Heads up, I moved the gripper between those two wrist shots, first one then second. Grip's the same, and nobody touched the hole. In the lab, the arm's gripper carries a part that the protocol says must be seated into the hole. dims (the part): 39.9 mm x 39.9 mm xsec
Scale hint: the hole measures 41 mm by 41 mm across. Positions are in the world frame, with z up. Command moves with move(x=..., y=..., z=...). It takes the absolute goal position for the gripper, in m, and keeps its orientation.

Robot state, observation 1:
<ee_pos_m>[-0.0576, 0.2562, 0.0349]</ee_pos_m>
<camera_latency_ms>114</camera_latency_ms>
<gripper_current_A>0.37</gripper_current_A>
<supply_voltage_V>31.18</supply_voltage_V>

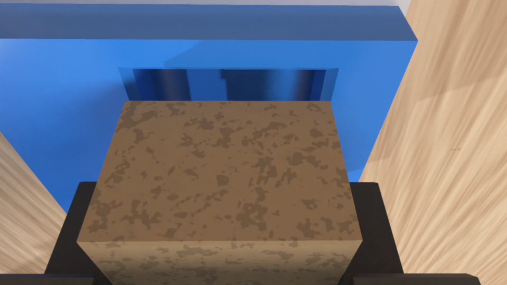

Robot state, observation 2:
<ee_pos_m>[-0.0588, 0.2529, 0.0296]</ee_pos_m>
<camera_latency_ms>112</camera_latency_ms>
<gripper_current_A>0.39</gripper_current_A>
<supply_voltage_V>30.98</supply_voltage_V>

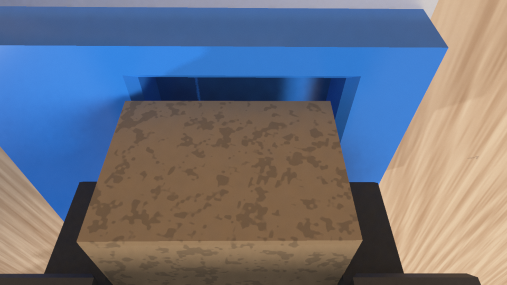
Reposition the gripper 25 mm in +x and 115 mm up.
move(x=-0.0338, y=0.2529, z=0.1446)
